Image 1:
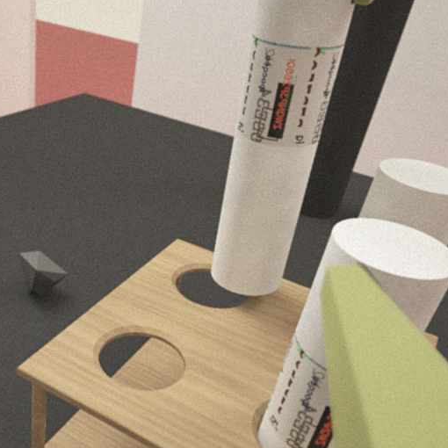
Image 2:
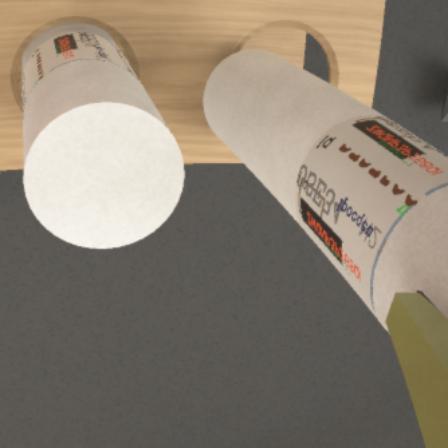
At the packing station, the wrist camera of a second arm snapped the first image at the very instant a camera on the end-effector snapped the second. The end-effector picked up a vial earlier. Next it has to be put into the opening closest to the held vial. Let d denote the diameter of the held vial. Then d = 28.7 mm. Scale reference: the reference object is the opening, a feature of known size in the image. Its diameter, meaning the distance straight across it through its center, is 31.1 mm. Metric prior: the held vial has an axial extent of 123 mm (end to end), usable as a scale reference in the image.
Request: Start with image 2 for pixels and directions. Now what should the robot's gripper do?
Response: Tilt the vial's tail end 2° left and 3° down in the image, pivoting on its tip. Shift the vial 12 mm right and 5 mm up in the image. Then slide it straight in.

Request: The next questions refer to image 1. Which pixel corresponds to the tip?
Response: [245, 277]

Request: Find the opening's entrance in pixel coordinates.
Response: [211, 284]

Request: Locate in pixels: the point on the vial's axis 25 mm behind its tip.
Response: [256, 224]

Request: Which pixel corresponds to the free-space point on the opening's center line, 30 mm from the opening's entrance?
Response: [226, 222]

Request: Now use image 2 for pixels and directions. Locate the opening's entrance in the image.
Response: [284, 79]

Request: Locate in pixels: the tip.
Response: [251, 98]

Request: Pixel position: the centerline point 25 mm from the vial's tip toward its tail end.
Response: [287, 126]

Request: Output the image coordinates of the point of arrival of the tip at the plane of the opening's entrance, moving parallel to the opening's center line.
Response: [244, 91]

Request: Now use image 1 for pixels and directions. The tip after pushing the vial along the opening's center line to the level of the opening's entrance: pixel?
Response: [241, 290]

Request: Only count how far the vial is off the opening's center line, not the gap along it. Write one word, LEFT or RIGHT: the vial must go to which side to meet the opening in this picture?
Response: LEFT

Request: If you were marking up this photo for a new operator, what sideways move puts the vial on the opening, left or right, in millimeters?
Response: Left, 13 mm
